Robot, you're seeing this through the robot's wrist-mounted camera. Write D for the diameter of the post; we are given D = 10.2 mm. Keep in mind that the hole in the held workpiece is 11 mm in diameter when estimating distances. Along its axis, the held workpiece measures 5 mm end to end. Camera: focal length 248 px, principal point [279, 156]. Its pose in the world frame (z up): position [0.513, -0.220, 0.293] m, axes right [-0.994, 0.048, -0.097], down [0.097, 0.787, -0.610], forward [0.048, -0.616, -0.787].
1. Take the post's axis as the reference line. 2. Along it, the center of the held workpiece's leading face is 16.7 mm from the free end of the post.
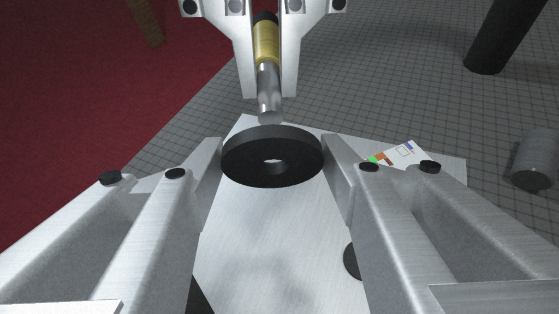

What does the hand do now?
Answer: It's lined up and straight, so push it straight on.

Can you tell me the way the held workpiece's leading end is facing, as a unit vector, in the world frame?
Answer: [-0.01, -0.99, 0.12]

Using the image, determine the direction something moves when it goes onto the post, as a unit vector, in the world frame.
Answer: [0.00, -0.99, 0.12]

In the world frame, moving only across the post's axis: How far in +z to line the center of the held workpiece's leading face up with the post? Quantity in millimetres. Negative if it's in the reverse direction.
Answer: 0
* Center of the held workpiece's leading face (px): [272, 155]
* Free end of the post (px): [270, 119]
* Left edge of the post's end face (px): [257, 119]
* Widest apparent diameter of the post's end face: 26 px
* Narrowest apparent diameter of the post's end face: 16 px
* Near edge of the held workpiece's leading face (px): [270, 123]
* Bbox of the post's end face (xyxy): [257, 110, 283, 127]
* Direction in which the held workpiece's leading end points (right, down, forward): [-0.05, -0.85, 0.52]
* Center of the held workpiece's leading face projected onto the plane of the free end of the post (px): [270, 119]
